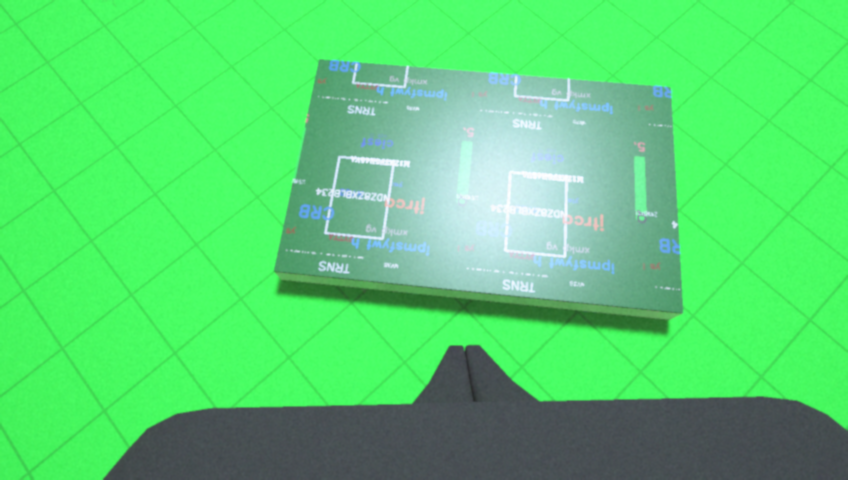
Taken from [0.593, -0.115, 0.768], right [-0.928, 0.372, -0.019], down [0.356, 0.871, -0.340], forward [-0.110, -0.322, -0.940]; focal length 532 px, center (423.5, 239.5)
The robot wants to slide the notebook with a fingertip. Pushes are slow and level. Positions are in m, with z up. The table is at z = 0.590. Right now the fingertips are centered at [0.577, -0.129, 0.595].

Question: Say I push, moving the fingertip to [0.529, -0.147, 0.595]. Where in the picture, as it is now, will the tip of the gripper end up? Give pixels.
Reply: [575, 264]

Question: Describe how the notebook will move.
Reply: It slides, and turns counterclockwise by about 15° (seen from above).

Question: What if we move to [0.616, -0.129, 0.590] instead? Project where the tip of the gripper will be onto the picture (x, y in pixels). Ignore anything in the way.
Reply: [352, 416]

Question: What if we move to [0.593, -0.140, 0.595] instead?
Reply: [404, 354]
